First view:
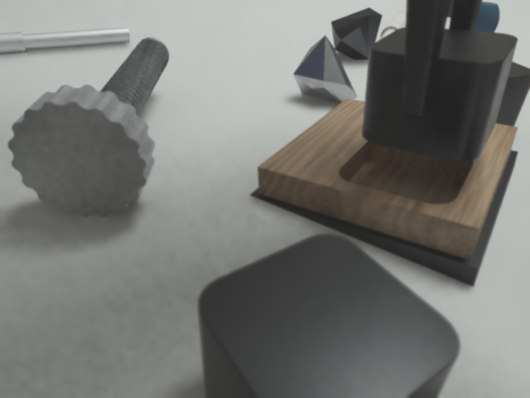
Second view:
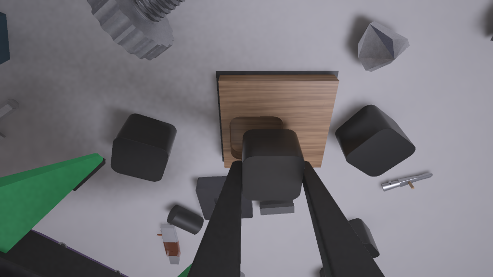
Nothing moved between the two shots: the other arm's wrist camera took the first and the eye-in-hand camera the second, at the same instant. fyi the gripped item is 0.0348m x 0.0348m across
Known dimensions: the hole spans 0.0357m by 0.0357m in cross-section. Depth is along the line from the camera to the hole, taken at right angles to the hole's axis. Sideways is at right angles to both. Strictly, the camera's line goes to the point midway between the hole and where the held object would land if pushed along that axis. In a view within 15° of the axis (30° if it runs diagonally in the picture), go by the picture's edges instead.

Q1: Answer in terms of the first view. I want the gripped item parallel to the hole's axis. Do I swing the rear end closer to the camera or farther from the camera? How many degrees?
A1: 0°
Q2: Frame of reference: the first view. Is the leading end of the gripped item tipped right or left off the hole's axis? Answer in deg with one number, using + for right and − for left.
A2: 0
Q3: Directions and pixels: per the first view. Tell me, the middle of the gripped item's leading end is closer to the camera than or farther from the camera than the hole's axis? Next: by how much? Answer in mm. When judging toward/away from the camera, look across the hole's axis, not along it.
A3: Farther, 7 mm
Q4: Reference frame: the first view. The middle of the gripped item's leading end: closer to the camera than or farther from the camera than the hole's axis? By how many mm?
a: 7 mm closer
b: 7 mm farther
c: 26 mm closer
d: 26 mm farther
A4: b
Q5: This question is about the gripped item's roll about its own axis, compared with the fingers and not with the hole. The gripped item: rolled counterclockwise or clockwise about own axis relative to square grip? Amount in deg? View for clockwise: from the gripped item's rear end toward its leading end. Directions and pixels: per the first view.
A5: 0°
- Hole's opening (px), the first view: (406, 166)
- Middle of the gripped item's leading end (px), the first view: (428, 130)
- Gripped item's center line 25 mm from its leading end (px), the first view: (442, 49)
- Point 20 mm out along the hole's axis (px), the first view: (415, 106)
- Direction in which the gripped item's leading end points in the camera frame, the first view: [0.04, 0.84, 0.54]
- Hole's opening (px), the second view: (256, 139)
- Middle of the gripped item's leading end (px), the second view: (269, 151)
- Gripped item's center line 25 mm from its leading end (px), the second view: (272, 177)
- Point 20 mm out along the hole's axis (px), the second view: (257, 157)
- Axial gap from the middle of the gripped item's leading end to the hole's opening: 10 mm
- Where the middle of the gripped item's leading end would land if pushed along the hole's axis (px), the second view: (267, 142)
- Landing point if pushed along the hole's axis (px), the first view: (423, 158)
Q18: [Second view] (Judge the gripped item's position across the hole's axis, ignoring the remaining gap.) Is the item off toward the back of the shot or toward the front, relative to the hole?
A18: Toward the back
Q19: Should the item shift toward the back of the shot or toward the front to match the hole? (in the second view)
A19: Toward the front
